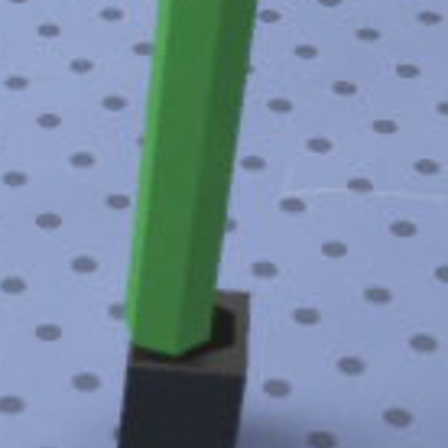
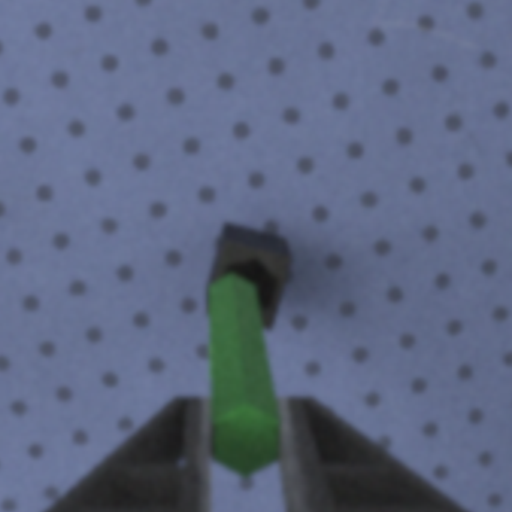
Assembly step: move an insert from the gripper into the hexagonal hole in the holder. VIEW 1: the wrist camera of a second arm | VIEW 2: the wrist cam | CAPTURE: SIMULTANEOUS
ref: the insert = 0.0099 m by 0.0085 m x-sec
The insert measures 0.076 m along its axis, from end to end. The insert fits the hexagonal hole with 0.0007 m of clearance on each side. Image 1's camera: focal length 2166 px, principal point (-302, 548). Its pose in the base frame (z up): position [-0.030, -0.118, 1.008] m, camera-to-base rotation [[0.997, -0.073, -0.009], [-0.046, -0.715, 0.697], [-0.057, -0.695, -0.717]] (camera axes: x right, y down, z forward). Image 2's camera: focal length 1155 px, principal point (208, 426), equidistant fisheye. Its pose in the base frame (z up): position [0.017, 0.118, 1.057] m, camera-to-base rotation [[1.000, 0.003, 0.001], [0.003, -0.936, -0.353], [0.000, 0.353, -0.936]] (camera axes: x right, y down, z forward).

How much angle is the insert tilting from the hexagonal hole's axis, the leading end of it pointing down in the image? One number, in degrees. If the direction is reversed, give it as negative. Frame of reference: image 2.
1
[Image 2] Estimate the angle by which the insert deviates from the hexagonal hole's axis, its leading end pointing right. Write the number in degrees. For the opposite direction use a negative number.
0
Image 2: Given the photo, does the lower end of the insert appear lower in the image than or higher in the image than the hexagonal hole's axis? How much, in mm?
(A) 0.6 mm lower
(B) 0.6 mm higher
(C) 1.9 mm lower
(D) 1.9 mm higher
C
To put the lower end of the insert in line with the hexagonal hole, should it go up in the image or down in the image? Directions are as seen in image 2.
Up
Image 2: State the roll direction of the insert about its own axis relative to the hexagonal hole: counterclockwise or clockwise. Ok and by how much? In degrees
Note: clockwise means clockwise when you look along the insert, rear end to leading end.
Counterclockwise, 14 degrees
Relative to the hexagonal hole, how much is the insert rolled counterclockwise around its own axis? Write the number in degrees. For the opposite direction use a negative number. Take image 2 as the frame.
14
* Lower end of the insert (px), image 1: (165, 329)
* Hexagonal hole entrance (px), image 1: (190, 325)
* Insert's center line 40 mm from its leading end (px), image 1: (205, 13)
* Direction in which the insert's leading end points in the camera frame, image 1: [0.05, 0.71, 0.70]
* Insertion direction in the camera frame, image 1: [0.06, 0.69, 0.72]
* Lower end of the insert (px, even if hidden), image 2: (231, 298)
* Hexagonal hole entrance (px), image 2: (249, 286)
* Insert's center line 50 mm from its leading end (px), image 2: (239, 379)
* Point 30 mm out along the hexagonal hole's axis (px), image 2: (255, 331)
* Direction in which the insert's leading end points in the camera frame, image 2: [0.00, -0.34, 0.94]
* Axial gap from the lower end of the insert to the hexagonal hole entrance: 1.4 mm
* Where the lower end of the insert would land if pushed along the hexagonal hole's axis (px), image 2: (231, 296)
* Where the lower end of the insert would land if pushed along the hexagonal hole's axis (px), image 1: (164, 339)
